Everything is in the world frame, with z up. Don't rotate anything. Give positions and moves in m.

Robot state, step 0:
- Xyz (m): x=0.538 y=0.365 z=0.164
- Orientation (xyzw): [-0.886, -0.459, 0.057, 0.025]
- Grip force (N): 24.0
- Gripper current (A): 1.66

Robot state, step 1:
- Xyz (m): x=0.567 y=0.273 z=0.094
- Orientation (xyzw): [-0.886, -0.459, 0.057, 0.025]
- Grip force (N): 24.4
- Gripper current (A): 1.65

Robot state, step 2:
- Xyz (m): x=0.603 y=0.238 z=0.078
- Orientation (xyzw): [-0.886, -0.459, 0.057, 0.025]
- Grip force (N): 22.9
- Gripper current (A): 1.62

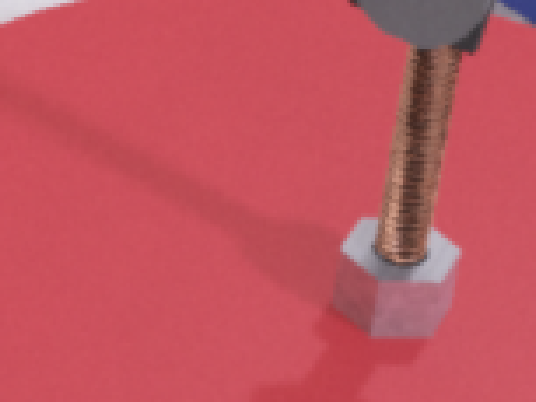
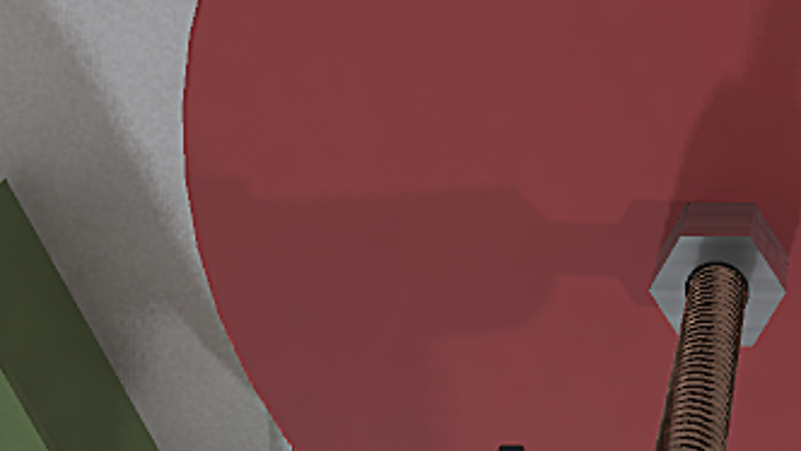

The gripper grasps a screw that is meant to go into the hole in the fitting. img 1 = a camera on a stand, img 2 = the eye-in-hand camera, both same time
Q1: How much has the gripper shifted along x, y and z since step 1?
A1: x=0.036 y=-0.035 z=-0.016
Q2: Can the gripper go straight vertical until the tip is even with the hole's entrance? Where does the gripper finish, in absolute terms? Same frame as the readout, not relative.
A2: x=0.603 y=0.238 z=0.078
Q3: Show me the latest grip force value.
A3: 22.9 N
